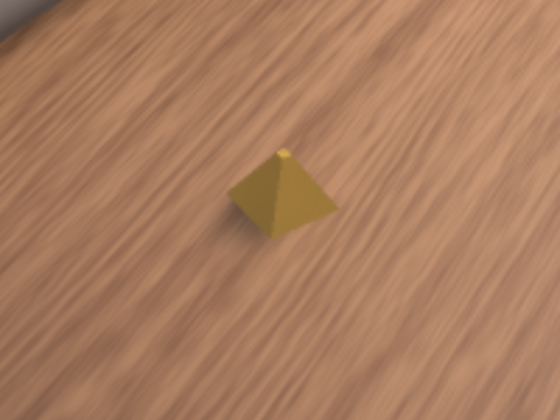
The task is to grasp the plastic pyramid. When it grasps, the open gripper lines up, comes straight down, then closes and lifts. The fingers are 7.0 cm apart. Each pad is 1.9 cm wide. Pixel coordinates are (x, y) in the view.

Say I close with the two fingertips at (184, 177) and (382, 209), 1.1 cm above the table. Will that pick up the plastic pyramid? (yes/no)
no
